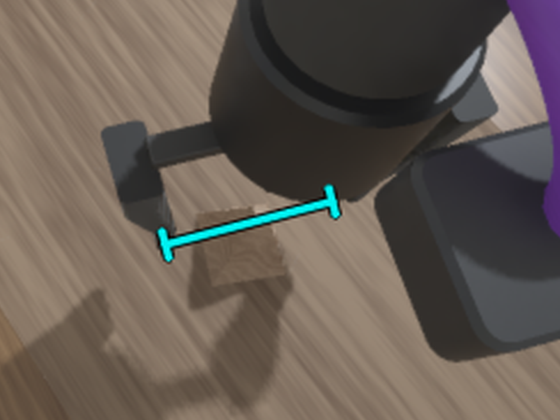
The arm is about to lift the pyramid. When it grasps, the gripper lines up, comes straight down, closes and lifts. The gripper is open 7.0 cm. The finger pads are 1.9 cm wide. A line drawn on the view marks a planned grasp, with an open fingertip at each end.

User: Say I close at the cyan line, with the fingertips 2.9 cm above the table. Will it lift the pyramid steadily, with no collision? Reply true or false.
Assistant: true
